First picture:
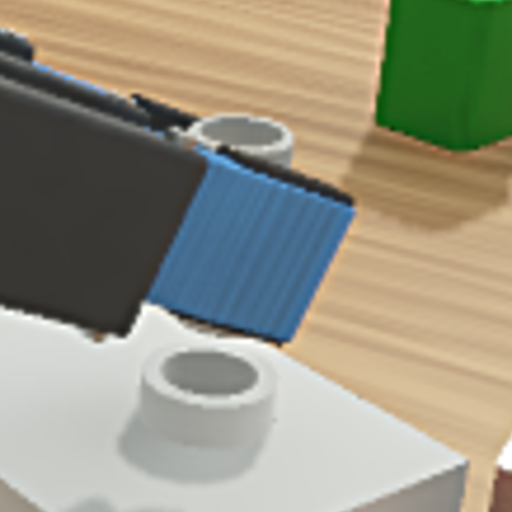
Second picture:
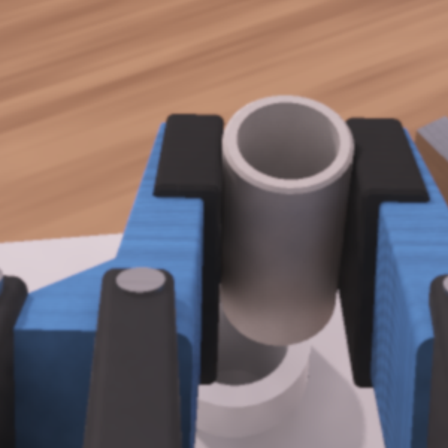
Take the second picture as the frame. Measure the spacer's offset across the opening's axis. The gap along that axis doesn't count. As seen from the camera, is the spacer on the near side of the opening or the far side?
near

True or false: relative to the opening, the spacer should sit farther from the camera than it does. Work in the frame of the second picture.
True

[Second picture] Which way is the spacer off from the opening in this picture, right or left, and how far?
Right, 6 mm

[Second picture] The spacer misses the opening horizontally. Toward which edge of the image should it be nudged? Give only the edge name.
left

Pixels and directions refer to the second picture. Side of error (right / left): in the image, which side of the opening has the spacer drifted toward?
Right
